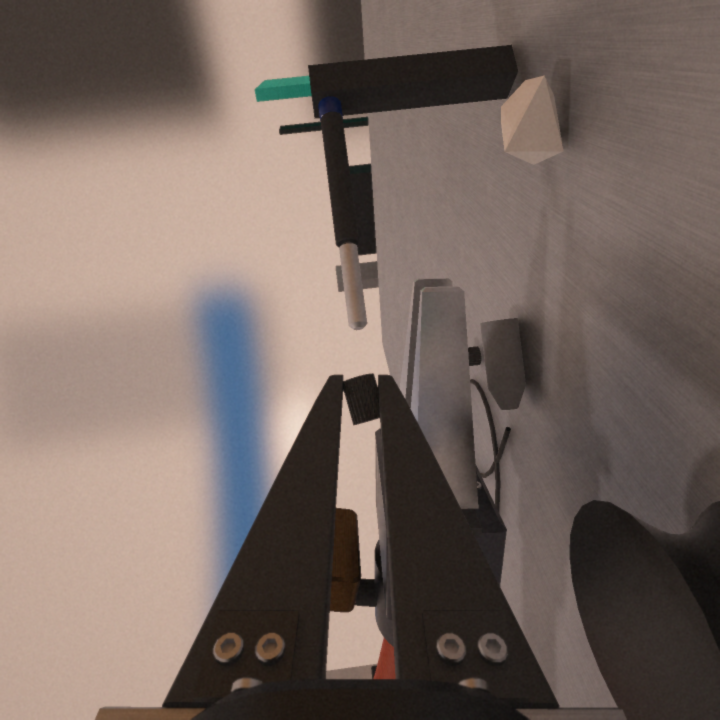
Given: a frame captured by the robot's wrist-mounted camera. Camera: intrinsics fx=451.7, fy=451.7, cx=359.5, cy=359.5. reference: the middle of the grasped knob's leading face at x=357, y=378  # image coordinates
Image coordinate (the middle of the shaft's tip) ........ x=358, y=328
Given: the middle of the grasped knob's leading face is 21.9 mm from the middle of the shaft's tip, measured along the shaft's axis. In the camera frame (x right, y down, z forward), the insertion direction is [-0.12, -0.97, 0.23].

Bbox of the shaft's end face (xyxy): [353, 326, 363, 330]
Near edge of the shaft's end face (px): x=358, y=327
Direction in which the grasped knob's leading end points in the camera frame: [-0.27, -0.95, 0.16]
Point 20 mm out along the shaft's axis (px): x=364, y=373
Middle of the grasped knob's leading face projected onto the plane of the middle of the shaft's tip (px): x=351, y=328
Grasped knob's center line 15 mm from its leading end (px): x=367, y=413
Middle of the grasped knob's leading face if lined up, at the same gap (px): x=364, y=378

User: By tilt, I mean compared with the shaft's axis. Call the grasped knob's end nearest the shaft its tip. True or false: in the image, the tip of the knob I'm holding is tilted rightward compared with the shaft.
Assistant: False

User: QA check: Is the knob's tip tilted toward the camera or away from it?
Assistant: The tip is tilted 4° toward the camera.

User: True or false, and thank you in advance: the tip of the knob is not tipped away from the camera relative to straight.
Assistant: True
